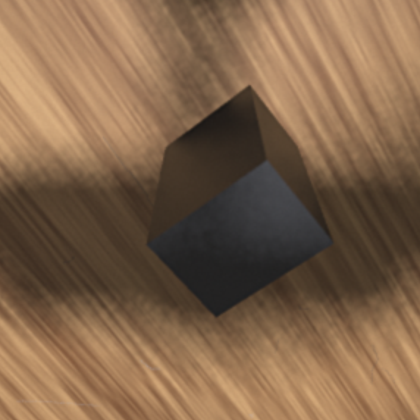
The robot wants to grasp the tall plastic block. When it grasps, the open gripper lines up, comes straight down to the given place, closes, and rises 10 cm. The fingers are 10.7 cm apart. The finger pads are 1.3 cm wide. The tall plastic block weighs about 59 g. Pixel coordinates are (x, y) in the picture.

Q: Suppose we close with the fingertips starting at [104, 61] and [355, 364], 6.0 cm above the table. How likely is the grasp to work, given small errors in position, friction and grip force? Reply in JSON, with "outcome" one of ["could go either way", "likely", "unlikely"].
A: {"outcome": "likely"}
